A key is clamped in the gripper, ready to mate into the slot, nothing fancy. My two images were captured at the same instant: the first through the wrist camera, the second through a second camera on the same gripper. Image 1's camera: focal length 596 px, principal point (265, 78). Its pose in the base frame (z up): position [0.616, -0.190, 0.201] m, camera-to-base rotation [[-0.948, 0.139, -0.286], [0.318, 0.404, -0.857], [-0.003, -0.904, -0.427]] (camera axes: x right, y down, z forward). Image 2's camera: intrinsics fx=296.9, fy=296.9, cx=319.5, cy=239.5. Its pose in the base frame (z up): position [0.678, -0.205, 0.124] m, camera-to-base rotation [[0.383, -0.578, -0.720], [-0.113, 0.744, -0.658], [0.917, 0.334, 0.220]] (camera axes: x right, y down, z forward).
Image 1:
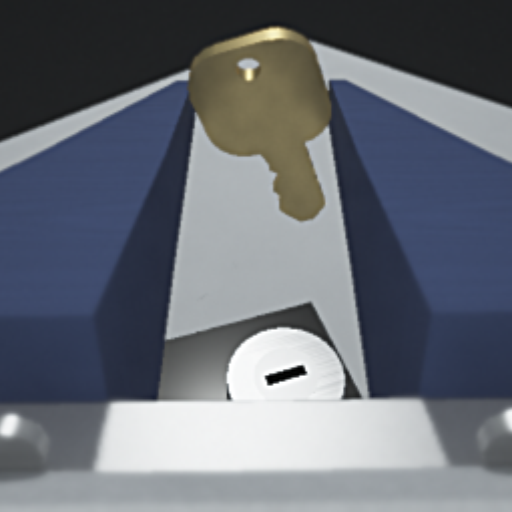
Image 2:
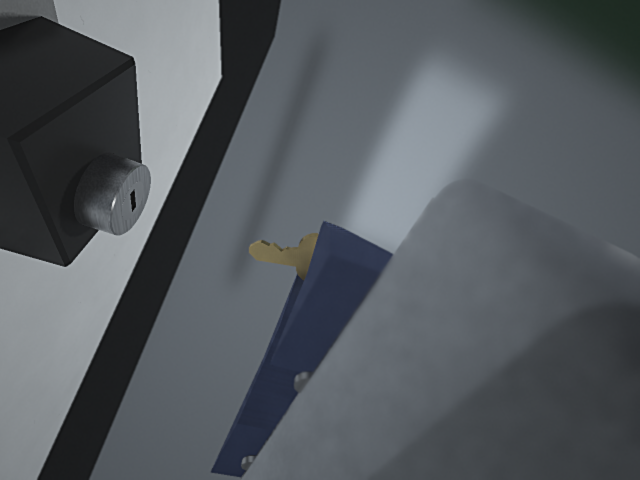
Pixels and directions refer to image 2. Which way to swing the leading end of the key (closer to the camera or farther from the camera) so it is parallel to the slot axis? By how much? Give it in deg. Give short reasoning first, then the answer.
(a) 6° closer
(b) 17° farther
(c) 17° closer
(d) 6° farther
If it were straight, the key would be seen about 91° from end-on
It's seen about 74° from end-on
Its rear end leans 91 - 74 = 17° closer to the camera, so its leading end points farther from the camera
=> c

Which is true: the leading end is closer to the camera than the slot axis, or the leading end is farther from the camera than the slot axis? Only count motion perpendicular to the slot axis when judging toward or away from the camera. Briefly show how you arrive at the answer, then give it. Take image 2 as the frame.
Image 2: leading end at (250, 248), slot at (133, 200)
Image 1: leading end at (307, 216), slot at (285, 375)
Let g be the gap along the axis, d the offset away from image 2's camera, and s the offset downward in image 2
s ≈ 2.9 mm
In image 2 it looks 43.2 mm out along the axis: 0.94 g + 0.34 d = 43.2
In image 1 it looks 3.6 mm across the axis (right is positive): 0.53 d + 0.85 s = 3.6
Solving: g = 45.2 mm, d = 2.1 mm
=> Farther

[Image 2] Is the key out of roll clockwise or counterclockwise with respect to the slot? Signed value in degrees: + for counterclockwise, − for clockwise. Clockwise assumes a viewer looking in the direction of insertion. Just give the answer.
-18
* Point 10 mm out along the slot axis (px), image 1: (286, 344)
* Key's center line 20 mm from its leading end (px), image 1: (278, 142)
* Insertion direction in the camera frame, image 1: [0.00, 0.90, 0.43]
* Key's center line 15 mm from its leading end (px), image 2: (286, 254)
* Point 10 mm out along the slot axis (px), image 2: (161, 210)
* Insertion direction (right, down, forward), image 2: [-0.92, -0.33, -0.22]
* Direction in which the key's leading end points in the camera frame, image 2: [-0.99, -0.16, 0.05]
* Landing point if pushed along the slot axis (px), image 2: (132, 208)
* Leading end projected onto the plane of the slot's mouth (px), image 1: (301, 374)
